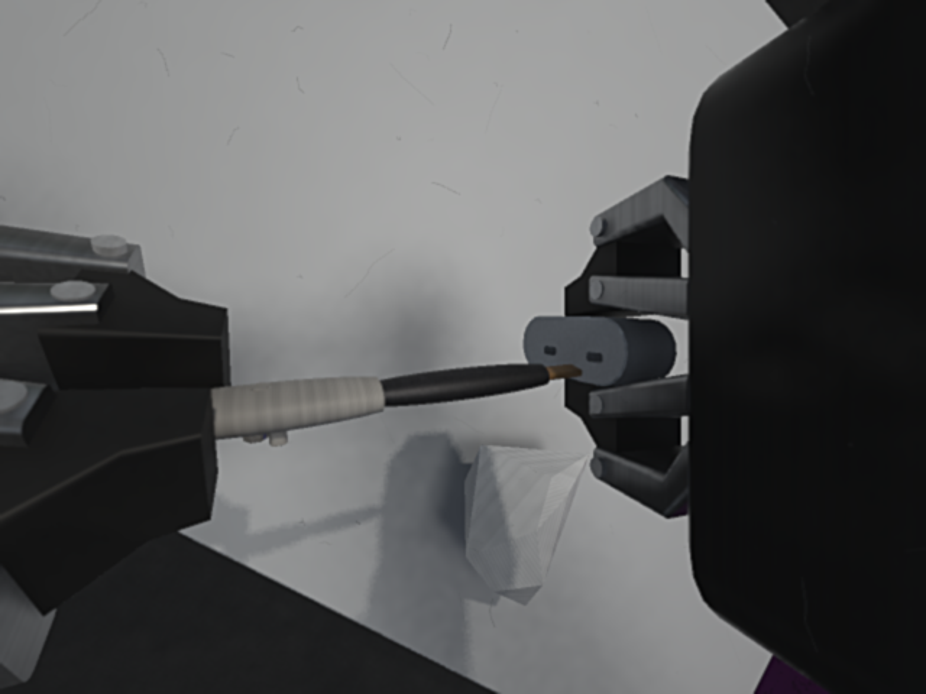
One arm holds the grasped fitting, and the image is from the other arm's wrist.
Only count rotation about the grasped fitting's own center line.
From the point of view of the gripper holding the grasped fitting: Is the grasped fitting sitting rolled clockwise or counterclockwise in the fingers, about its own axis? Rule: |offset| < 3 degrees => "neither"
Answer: counterclockwise
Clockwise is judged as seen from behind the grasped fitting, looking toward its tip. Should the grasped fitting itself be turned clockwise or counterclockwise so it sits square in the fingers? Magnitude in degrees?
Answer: clockwise, 22 degrees
